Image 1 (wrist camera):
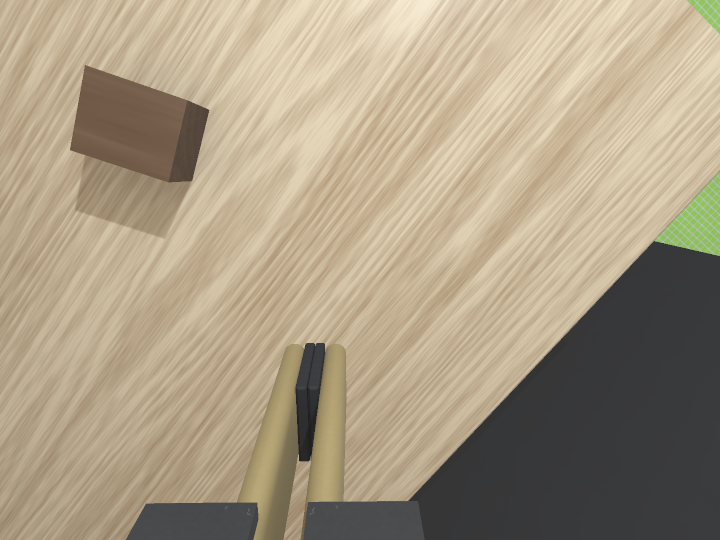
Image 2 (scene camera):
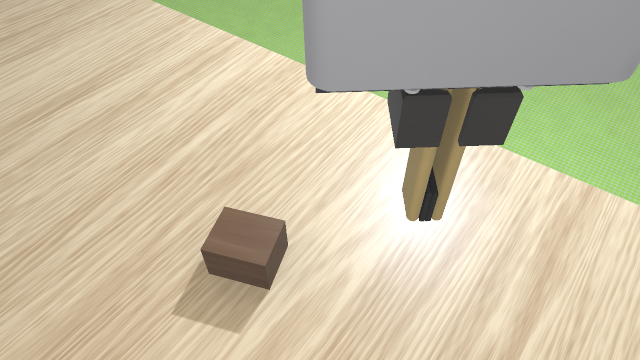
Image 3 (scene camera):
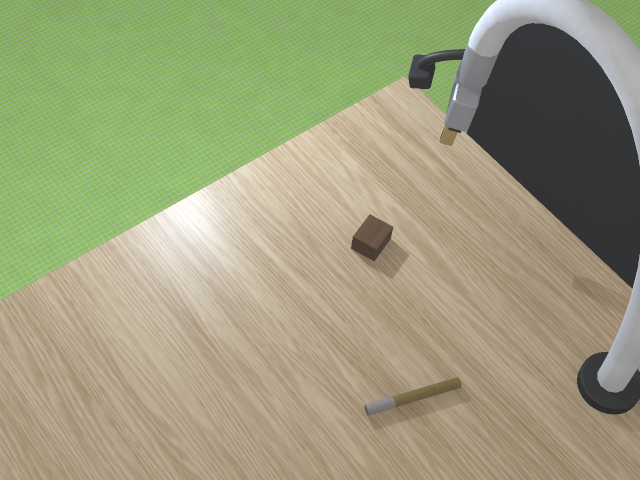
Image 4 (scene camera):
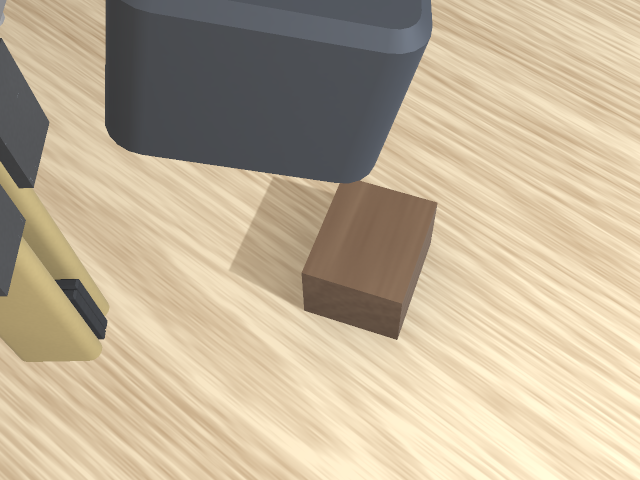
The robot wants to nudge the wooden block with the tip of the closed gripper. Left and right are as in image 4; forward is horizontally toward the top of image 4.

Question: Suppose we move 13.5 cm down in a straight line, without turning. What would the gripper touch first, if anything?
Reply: Nothing
